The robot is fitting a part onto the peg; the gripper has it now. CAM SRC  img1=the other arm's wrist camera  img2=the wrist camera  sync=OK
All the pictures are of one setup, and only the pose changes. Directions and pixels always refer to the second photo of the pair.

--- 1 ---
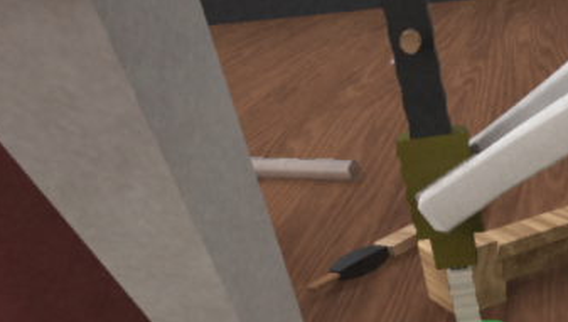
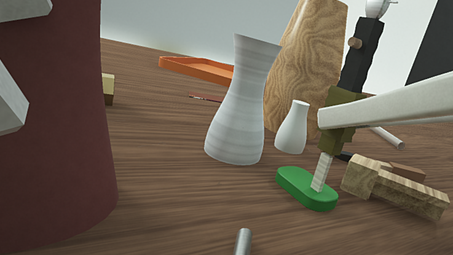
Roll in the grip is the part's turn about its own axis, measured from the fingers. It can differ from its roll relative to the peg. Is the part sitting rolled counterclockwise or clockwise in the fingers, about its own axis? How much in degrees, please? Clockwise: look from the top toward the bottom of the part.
0°
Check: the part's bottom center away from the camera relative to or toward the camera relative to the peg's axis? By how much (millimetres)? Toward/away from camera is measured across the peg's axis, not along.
0 mm
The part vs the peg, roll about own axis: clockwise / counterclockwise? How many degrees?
0°
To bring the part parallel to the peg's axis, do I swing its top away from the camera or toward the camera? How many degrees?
0°
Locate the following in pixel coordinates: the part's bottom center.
[328, 151]
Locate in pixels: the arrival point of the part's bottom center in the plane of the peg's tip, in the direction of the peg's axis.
[327, 154]
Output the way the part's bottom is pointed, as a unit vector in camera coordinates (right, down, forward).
[-0.26, 0.92, 0.29]

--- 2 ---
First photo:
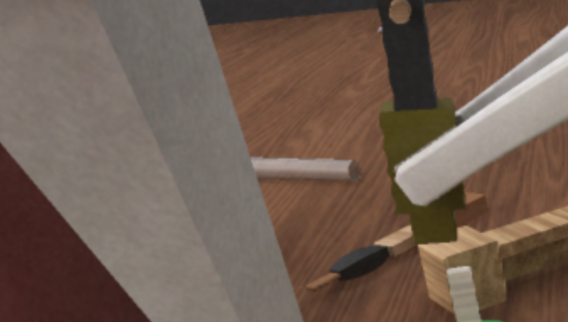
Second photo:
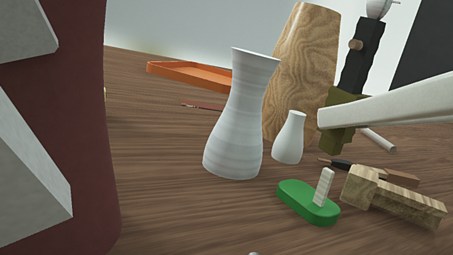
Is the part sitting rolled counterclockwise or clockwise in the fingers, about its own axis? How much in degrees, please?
Counterclockwise, 3°
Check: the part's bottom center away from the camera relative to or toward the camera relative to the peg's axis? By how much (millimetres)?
Away, 2 mm
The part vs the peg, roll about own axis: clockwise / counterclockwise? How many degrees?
0°
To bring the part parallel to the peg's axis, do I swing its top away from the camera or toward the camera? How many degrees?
Away, 5°
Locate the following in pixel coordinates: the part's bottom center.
[328, 150]
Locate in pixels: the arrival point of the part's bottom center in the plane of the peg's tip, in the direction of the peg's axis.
[323, 166]
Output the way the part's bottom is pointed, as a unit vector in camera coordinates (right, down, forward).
[-0.24, 0.90, 0.37]

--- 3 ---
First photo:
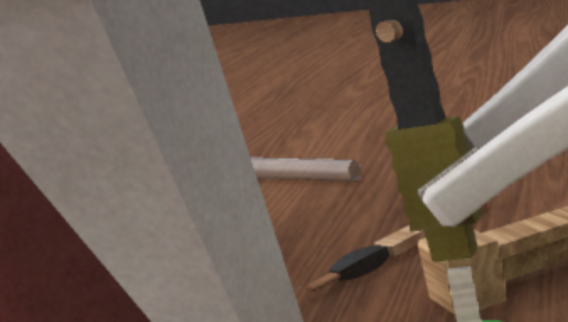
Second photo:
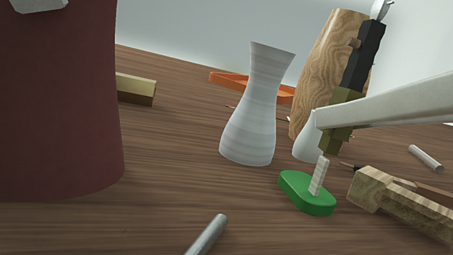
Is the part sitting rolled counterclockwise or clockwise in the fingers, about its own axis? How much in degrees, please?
Clockwise, 25°
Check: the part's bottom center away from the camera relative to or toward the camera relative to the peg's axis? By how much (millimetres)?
0 mm
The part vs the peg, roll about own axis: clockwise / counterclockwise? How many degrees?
Clockwise, 13°
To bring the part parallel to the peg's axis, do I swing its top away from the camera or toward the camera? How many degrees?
Toward, 5°
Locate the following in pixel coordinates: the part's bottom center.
[327, 151]
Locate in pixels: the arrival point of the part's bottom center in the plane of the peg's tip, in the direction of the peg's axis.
[325, 157]
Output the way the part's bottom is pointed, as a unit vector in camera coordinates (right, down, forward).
[-0.31, 0.93, 0.18]

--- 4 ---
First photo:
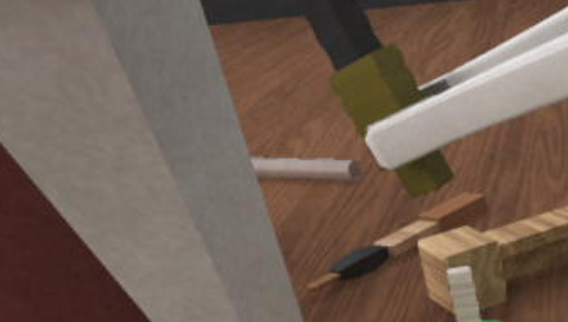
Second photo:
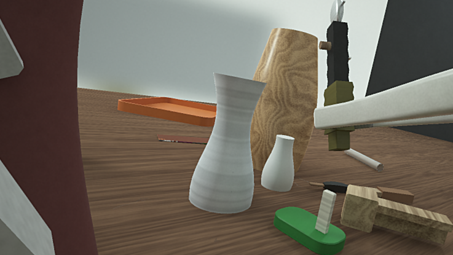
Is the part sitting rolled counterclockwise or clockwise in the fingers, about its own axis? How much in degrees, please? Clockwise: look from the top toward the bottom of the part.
Clockwise, 28°
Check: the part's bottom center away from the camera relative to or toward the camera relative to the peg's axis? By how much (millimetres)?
Away, 5 mm
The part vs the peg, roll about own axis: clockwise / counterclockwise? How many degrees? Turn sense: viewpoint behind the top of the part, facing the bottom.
Clockwise, 37°
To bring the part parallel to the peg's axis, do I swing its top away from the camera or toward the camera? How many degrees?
Toward, 15°
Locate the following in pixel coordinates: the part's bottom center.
[339, 150]
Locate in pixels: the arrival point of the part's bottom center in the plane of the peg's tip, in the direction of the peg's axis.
[330, 188]
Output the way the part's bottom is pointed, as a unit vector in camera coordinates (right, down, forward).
[-0.01, 0.99, -0.14]
